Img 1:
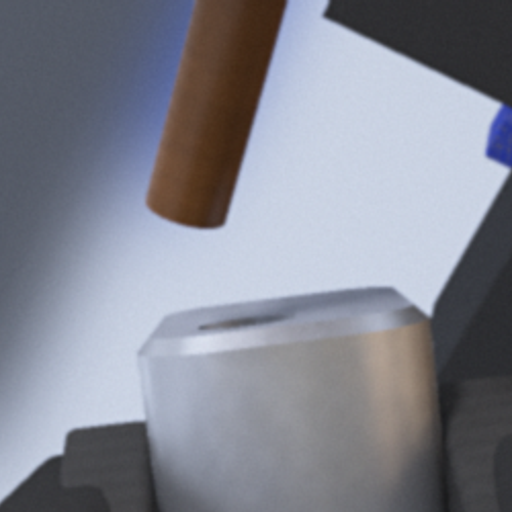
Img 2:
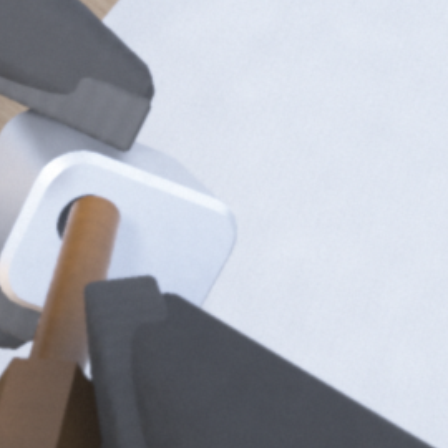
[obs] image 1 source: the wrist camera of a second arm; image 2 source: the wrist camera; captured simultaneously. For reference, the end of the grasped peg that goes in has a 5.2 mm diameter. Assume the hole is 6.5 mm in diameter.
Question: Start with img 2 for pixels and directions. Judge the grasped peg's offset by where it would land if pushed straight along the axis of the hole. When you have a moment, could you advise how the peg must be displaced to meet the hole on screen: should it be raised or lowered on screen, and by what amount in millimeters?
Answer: Lowered, 3.9 mm
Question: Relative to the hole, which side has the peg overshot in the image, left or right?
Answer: Left
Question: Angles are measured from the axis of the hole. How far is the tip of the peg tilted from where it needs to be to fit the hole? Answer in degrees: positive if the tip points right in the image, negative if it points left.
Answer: +26°
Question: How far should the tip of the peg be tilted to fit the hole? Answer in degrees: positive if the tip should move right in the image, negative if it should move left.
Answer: -26°
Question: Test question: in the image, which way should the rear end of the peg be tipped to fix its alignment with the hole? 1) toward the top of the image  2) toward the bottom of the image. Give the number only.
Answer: 1
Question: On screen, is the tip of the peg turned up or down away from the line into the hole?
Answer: up
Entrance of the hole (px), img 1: (246, 321)
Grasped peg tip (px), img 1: (185, 211)
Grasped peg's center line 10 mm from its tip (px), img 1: (227, 55)
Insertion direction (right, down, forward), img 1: [0.13, 0.97, 0.19]
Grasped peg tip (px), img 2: (95, 217)
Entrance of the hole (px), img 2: (85, 222)
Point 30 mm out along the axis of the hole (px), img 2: (192, 353)
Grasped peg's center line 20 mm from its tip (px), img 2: (62, 343)
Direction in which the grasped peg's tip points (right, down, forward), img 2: [0.23, -0.66, 0.71]
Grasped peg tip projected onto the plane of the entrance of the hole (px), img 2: (72, 190)
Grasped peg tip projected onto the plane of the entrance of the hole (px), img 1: (201, 331)
